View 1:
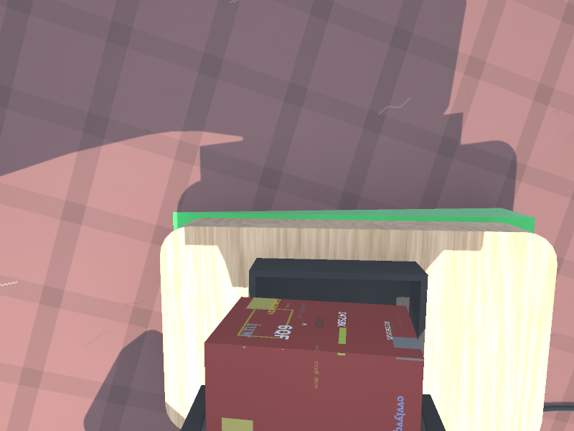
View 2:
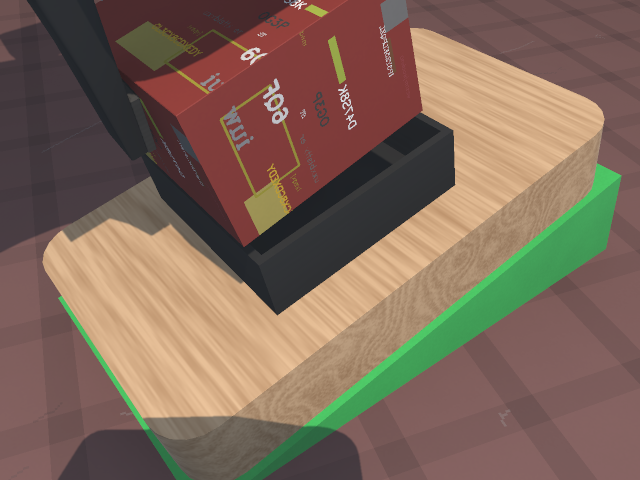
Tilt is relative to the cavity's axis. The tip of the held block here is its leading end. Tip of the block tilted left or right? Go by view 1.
Right
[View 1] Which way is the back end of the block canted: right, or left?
It's canted left.
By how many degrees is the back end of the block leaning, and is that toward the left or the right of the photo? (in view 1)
4.7°, toward the left.
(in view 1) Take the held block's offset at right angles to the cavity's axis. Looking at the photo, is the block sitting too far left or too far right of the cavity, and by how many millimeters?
Too far left, 5.6 mm
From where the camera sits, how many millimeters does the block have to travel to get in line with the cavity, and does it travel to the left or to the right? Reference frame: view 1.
5.6 mm, to the right
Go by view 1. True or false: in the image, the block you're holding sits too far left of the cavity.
True
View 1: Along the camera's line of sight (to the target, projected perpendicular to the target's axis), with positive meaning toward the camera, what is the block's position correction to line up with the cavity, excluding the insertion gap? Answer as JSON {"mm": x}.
{"mm": 3.0}
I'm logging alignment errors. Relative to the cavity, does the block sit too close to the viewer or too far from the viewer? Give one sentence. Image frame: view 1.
It sits too far from the viewer.
